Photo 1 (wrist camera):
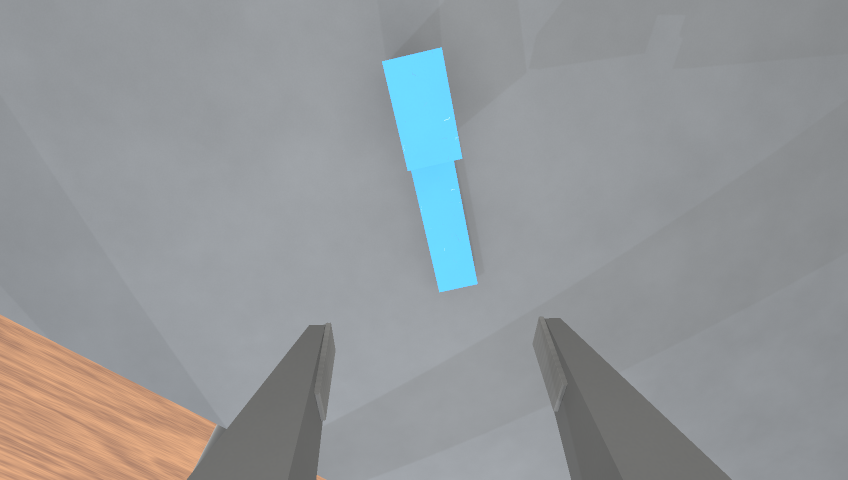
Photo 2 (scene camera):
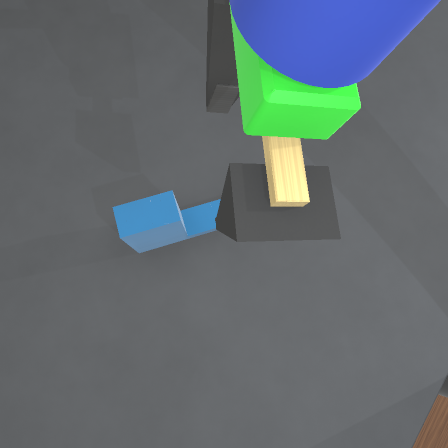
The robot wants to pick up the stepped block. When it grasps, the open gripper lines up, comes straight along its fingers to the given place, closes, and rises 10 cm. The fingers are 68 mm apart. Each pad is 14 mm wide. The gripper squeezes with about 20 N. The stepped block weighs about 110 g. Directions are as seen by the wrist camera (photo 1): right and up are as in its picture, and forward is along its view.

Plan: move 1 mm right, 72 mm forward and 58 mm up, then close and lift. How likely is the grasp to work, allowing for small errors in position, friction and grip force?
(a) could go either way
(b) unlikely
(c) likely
b

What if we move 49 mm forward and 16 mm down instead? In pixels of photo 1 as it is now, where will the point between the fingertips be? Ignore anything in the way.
(432, 344)

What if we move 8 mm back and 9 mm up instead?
(436, 310)
